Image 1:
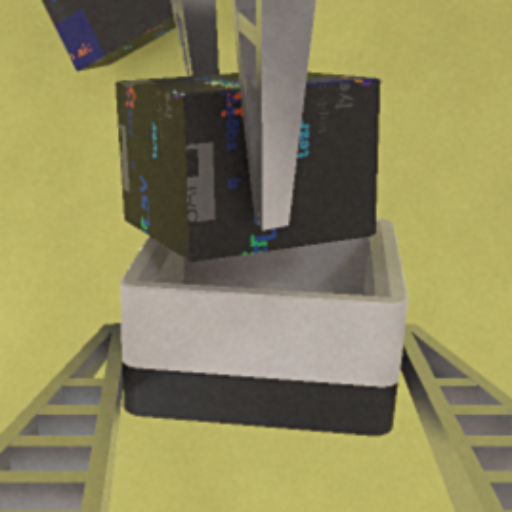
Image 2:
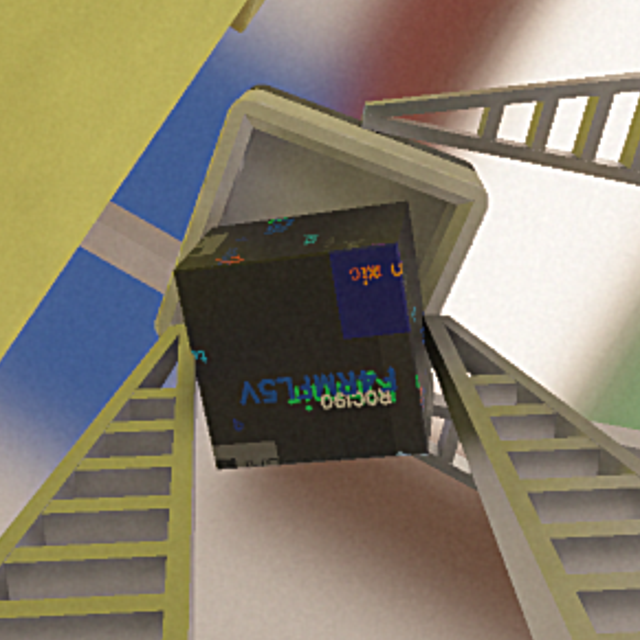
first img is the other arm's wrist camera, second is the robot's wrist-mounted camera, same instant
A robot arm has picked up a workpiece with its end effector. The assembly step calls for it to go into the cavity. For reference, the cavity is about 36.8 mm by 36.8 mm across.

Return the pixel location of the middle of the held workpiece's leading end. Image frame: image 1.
[242, 228]

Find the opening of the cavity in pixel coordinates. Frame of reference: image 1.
[270, 248]

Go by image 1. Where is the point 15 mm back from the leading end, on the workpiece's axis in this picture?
[241, 141]

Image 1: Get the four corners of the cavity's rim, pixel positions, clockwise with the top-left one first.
[185, 214], [370, 224], [377, 292], [150, 277]

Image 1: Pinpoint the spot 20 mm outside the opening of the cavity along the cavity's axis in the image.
[275, 137]

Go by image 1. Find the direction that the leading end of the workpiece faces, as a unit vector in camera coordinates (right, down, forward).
[0.04, 0.94, 0.34]

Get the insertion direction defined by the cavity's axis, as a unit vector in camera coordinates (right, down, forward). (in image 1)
[-0.01, 0.91, 0.42]

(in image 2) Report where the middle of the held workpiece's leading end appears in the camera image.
[324, 307]

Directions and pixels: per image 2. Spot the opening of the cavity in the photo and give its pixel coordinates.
[315, 267]

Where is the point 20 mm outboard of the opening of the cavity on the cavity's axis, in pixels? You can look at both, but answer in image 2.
[308, 302]

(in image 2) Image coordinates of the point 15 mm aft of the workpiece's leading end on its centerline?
[311, 339]

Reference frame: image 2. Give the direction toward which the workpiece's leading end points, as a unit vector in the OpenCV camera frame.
[0.20, -0.35, 0.92]

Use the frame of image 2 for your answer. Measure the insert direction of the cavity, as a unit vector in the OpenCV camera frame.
[0.11, -0.32, 0.94]

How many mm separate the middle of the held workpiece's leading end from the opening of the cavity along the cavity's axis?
5 mm

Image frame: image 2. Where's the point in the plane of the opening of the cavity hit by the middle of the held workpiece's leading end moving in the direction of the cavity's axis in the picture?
[325, 299]

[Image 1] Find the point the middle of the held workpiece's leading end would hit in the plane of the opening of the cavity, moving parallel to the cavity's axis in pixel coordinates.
[241, 253]

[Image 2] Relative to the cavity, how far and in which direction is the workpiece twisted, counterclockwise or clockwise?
It's twisted 30° counterclockwise.

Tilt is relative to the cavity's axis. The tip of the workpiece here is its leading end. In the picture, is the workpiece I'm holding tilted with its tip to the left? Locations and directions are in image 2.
No

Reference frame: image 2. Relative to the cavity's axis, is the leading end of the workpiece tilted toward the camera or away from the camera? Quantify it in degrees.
toward, 3°

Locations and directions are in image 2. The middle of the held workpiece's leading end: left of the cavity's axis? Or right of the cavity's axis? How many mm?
right, 3 mm

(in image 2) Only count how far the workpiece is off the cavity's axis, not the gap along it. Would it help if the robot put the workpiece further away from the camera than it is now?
No

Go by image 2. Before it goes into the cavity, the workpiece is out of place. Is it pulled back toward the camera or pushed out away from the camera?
Pushed out

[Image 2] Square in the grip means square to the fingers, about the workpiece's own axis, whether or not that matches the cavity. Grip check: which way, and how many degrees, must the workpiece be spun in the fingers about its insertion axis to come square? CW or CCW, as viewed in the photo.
CW 9°
